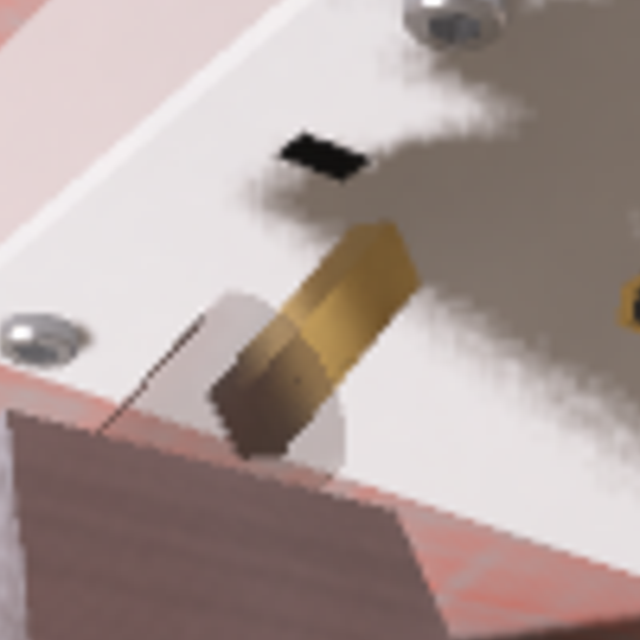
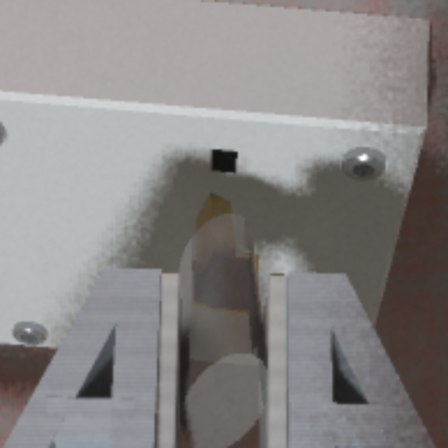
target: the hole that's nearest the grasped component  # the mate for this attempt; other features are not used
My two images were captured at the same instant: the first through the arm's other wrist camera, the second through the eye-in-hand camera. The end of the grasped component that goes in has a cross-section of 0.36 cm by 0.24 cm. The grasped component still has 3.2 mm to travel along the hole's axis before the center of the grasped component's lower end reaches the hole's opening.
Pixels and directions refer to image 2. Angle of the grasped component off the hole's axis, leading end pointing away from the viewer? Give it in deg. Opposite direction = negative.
+32.8
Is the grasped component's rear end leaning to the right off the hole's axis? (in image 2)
yes
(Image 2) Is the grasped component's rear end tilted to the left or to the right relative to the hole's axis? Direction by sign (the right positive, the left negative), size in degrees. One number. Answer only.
+4.1
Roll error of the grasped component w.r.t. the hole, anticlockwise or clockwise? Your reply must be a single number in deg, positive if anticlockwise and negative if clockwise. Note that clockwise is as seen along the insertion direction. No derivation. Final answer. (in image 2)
-24.5
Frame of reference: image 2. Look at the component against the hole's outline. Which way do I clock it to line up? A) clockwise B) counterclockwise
B
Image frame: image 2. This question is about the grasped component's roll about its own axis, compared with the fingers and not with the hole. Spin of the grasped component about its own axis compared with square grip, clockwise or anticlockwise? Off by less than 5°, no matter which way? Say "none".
clockwise
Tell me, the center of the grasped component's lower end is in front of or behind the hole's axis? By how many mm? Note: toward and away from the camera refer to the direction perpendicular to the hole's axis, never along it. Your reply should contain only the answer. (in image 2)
4.4 mm behind
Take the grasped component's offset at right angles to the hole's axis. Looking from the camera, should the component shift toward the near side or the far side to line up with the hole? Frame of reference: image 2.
Near side
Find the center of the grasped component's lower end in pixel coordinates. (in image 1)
(388, 253)
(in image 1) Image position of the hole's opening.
(323, 157)
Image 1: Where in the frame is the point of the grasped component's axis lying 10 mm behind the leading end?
(287, 372)
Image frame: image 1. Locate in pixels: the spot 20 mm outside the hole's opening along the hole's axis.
(289, 549)
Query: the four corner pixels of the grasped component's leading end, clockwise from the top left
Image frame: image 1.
(352, 224), (394, 218), (423, 283), (382, 288)
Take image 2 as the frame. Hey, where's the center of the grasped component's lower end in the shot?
(212, 209)
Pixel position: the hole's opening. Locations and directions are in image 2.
(224, 161)
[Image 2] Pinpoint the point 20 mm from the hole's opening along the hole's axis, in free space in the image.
(205, 331)
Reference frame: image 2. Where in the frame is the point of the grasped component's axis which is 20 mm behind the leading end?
(218, 300)
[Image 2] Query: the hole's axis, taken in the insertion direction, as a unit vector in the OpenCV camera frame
[0.09, -0.89, 0.45]
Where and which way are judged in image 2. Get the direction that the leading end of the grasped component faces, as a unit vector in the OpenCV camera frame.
[-0.03, -0.51, 0.86]
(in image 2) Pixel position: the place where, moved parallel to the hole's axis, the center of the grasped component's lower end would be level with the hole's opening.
(215, 184)
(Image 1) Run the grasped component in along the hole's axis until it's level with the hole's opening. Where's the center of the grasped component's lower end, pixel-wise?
(392, 194)
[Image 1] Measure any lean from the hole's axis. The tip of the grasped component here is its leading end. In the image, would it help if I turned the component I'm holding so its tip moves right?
No
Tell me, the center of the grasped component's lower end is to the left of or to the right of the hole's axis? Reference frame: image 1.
right
